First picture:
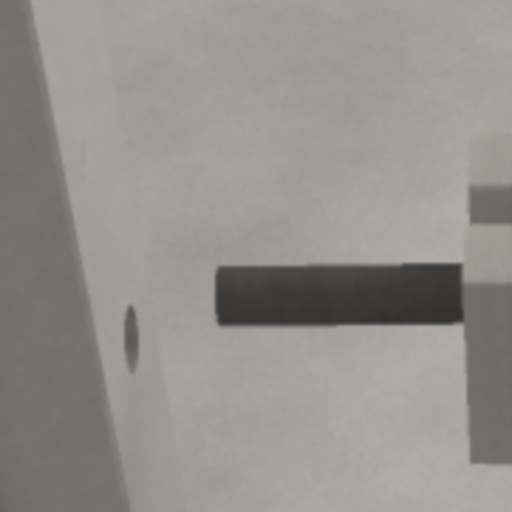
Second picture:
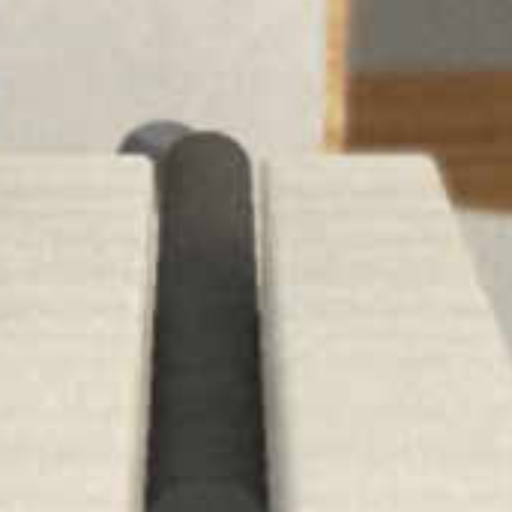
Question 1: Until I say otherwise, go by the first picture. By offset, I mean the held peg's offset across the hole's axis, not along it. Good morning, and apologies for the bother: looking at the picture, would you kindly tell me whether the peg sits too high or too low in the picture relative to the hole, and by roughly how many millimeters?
Too high, by 4.3 mm
